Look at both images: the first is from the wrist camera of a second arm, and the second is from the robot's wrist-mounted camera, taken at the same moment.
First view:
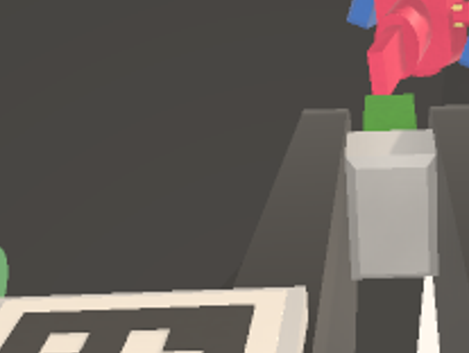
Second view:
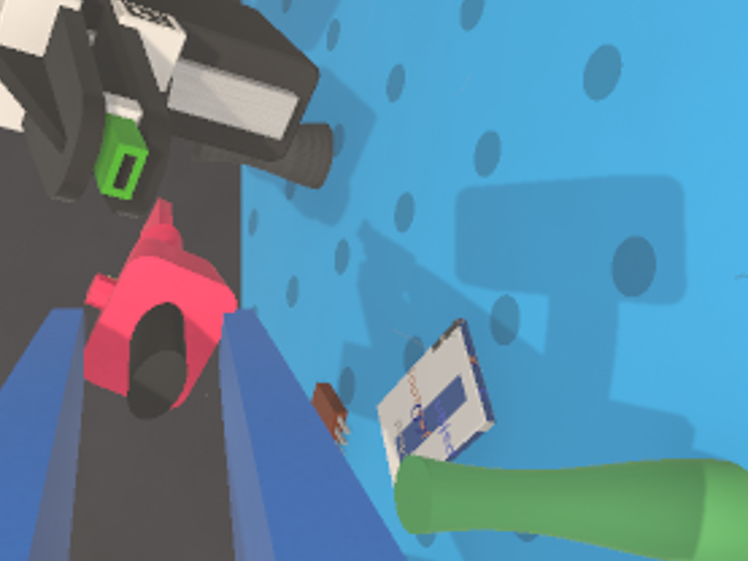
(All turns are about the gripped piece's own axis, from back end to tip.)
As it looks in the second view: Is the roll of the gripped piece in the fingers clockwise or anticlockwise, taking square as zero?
Clockwise

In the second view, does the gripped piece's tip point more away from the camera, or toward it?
Away
